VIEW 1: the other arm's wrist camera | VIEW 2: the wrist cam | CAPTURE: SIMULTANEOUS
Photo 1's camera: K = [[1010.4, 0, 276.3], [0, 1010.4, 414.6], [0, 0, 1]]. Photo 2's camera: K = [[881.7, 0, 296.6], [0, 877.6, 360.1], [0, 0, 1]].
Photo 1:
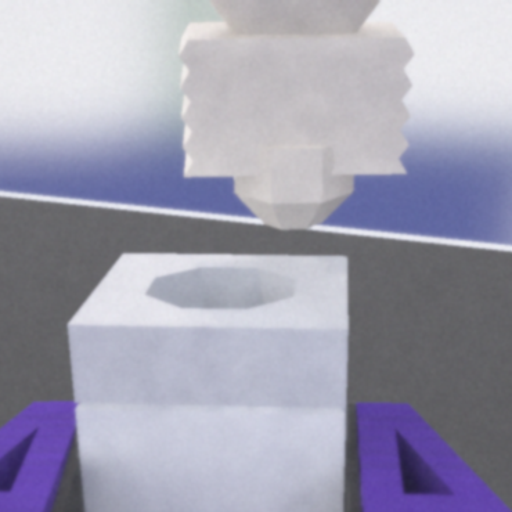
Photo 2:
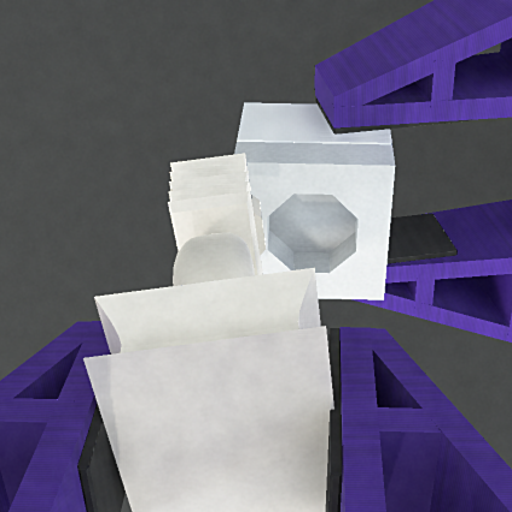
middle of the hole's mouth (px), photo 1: (222, 286)
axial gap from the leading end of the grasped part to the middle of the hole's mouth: 3.5 mm

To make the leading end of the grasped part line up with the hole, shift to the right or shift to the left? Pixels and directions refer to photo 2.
right

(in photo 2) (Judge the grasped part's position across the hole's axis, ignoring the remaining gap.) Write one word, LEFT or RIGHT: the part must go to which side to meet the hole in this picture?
RIGHT
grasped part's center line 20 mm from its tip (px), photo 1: (294, 24)
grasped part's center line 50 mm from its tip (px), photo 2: (227, 427)

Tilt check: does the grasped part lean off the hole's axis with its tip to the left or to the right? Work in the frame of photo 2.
left

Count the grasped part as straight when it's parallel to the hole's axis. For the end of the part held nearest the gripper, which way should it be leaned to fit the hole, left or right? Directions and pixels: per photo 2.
left
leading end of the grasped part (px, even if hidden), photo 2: (219, 208)
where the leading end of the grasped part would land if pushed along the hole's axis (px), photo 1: (292, 251)

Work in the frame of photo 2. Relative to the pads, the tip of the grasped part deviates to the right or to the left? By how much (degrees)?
left, 6°
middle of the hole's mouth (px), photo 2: (312, 234)
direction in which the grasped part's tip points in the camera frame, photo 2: [-0.09, -0.61, 0.79]
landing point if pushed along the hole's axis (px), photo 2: (221, 197)
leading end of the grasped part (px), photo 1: (292, 219)
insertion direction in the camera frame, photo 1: [0.00, 0.92, 0.40]

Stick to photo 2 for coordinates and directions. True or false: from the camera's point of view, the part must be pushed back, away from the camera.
True

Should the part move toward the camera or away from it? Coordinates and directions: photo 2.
away

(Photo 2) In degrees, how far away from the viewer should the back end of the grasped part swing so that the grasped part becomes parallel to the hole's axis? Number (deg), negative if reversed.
1
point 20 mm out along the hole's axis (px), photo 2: (310, 305)

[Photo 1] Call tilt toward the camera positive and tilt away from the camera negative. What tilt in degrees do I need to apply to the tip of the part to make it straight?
+6°
